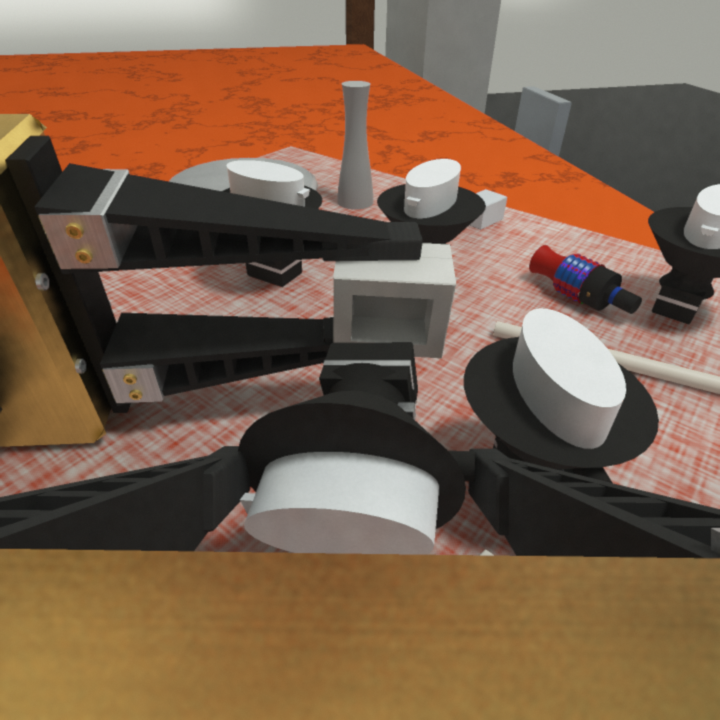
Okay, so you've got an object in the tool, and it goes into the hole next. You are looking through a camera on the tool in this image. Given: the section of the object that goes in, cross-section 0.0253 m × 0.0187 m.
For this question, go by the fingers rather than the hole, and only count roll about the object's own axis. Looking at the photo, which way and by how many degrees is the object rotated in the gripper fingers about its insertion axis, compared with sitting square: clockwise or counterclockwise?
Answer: counterclockwise, 8.3°
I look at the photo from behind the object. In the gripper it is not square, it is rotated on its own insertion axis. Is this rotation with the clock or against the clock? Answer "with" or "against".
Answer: against
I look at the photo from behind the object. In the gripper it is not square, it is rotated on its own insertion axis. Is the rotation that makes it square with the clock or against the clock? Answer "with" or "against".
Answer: with
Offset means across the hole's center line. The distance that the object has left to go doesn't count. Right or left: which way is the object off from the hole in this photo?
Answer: It's off to the left.
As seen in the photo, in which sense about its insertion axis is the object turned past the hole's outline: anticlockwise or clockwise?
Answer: anticlockwise
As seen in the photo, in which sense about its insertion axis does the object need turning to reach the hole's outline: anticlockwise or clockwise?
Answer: clockwise
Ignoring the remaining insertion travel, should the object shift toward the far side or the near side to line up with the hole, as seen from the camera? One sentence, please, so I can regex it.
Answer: It should shift toward the near side.
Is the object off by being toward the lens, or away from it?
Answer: Away from the lens, 4 mm.
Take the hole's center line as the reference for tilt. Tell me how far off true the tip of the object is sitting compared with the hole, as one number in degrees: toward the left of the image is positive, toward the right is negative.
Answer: -7.8°
